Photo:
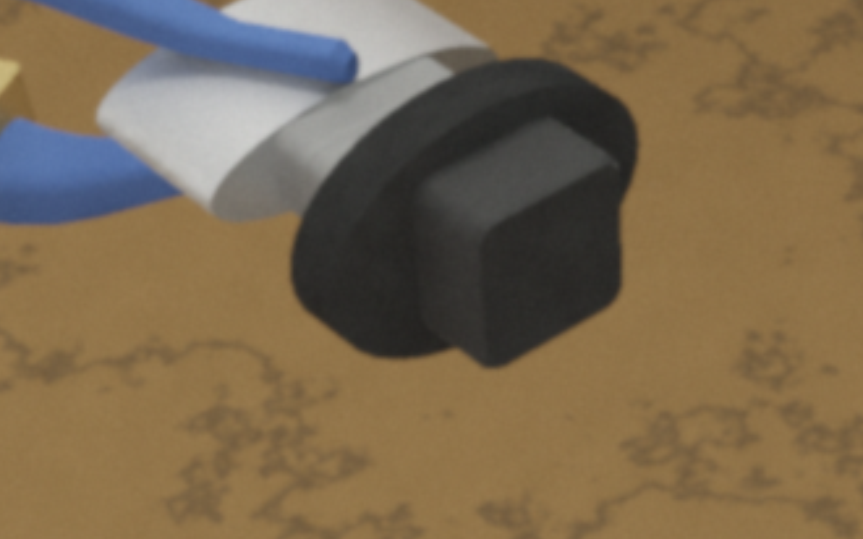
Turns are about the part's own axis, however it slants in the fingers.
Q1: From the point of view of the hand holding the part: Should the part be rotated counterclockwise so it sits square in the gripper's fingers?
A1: No
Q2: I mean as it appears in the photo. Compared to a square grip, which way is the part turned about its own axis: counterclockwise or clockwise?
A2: Clockwise
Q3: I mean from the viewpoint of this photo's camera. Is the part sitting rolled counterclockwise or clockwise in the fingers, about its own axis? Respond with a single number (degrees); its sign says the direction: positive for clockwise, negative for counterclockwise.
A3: 6
